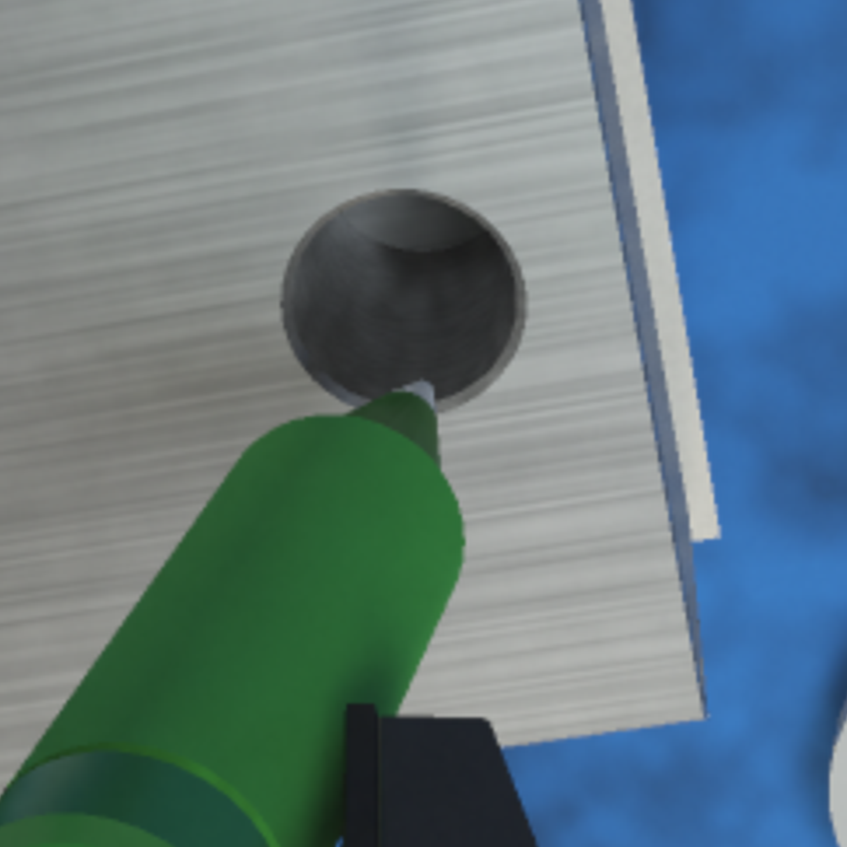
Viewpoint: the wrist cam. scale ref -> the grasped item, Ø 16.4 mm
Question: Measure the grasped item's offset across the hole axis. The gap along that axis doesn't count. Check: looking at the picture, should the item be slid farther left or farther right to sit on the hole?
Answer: Farther left
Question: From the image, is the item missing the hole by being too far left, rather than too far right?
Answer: No
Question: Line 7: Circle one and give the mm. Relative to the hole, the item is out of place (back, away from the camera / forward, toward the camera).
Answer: Back, away from the camera, 5 mm
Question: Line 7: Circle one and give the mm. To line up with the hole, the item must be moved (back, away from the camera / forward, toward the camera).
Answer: Forward, toward the camera, 5 mm
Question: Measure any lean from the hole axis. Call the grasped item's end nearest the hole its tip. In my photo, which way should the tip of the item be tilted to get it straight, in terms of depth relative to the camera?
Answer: Toward the camera
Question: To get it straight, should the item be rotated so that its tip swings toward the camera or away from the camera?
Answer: Toward the camera
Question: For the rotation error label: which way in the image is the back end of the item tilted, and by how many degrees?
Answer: Left, 9°
